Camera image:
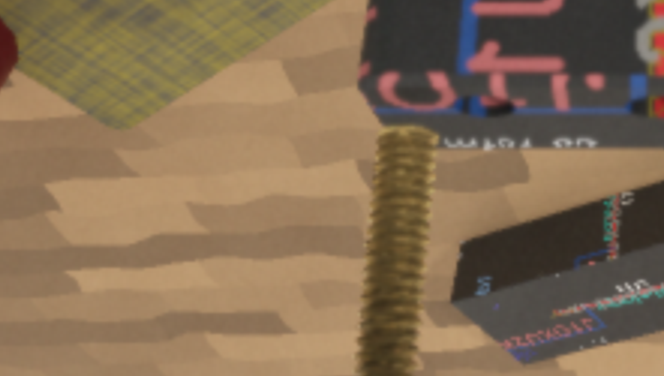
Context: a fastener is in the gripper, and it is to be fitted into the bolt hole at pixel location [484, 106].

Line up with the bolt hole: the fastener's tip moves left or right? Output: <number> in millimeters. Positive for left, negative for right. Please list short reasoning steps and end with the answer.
Leading end at [408, 132], bolt hole at [484, 106]
Gap along the axis ≈ 2.9 mm
Pushed straight in, it lands at [410, 111]
Its miss has a component of 73.7 px left
Scale that way ≈ 7.84 px/mm
Offset = 73.7 / 7.84 = 9.4 mm
Answer: -9.4
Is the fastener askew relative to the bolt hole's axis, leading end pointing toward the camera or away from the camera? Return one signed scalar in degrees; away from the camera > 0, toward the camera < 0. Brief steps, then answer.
Leading end at [408, 132]
20 mm back along its center line: [392, 296]
If it were straight, that would be at [391, 296]
The difference has a component of 0.8 px away from the camera
At about 1.47 px/mm, that's 0.8 / 1.47 = 0.5 mm
Its tail end leans asin(0.5 / 20) = 1° that way, so its leading end points toward the camera
Answer: -1
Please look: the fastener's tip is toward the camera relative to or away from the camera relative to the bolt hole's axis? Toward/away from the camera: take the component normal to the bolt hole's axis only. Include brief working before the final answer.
Leading end at [408, 132], bolt hole at [484, 106]
Gap along the axis ≈ 2.9 mm
Pushed straight in, it lands at [410, 111]
Its miss has a component of 9.5 px away from the camera
Scale that way ≈ 2.53 px/mm
Offset = 9.5 / 2.53 = 3.8 mm
Answer: away
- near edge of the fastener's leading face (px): [407, 124]
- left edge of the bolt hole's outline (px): [452, 104]
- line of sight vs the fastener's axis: 74°
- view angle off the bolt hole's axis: 71°
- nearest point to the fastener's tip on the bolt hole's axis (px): [483, 128]
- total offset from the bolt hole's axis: 10.1 mm
